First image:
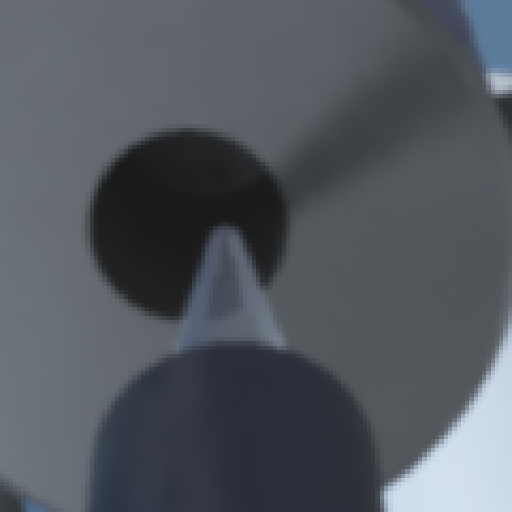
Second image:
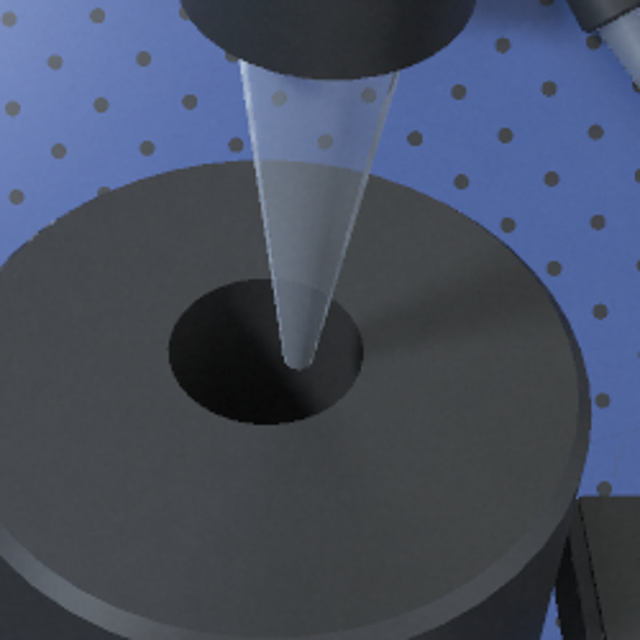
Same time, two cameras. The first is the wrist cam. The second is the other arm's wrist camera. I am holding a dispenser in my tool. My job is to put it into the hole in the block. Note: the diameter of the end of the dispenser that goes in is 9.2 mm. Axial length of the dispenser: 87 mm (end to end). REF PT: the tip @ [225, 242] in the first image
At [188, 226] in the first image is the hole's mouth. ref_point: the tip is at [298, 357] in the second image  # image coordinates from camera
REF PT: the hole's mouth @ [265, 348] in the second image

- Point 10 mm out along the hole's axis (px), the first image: [180, 275]
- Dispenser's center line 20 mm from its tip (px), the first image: [230, 379]
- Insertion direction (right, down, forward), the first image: [0.02, -0.23, 0.97]
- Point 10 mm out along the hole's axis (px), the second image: [267, 236]
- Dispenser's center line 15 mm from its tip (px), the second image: [309, 199]
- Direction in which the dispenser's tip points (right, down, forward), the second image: [-0.02, 0.66, 0.75]
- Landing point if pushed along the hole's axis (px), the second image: [298, 364]
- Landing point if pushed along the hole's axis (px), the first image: [225, 239]
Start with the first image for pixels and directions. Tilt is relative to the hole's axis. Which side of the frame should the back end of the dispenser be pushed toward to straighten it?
Left
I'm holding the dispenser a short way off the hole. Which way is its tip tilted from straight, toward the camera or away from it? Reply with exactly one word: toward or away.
toward
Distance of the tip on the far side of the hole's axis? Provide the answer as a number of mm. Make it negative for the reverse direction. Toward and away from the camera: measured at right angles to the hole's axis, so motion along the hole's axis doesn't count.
0.5
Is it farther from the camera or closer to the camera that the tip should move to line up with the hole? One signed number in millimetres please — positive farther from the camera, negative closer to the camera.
-0.5
